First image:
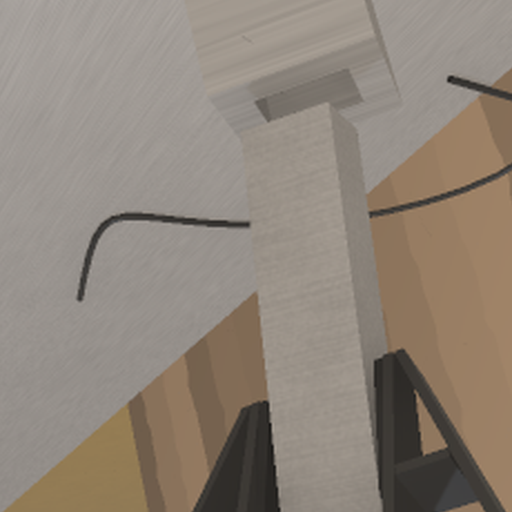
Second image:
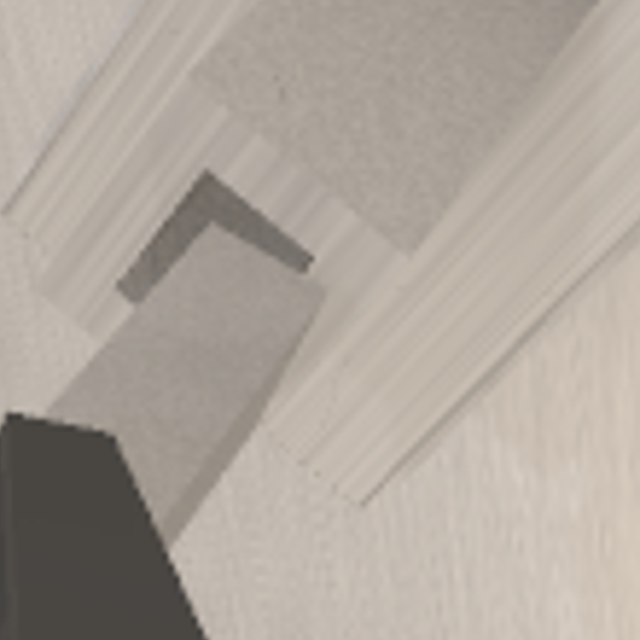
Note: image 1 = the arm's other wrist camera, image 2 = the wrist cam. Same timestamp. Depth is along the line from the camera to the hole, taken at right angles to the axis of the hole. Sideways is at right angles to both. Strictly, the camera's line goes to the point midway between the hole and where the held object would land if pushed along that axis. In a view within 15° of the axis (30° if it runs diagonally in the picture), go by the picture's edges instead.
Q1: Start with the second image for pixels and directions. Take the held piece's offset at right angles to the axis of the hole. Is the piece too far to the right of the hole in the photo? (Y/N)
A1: Y
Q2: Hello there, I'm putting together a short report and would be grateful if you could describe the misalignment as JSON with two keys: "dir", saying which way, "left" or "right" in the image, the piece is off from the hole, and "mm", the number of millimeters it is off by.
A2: {"dir": "right", "mm": 4}
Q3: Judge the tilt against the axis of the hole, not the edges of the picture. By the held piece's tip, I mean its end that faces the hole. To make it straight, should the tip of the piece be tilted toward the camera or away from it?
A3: The tip should be tilted 7° toward the camera.
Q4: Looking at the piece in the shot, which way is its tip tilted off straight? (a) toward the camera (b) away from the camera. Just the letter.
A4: b
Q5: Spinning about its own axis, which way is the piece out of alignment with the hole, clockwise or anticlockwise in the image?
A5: It's out anticlockwise.
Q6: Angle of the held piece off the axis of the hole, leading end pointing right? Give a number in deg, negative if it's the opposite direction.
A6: 0
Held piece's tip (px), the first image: x=299, y=130
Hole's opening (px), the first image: x=310, y=101
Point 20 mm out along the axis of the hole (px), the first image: x=339, y=210
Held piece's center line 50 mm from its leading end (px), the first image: x=337, y=439
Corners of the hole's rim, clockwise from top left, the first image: x=253, y=101, x=348, y=67, x=364, y=101, x=274, y=133
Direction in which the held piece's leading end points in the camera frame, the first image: [-0.12, -0.95, 0.27]
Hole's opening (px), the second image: x=212, y=274
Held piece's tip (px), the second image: x=232, y=329
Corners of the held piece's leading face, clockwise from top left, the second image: x=211, y=221, x=330, y=289, x=252, y=432, x=139, y=366
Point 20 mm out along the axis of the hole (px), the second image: x=108, y=396
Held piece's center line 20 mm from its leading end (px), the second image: x=144, y=441
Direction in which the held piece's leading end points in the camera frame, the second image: [0.38, -0.47, 0.80]
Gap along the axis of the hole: 7 mm
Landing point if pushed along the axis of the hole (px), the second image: x=264, y=289
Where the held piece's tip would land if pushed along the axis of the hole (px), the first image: x=290, y=94
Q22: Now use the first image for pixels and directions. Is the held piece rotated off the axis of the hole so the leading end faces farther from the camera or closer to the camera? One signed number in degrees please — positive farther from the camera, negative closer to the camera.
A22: -1
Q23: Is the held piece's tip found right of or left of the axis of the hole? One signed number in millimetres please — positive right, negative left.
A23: -3
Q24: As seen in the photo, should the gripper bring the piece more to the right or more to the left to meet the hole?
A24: It should bring it more to the right.
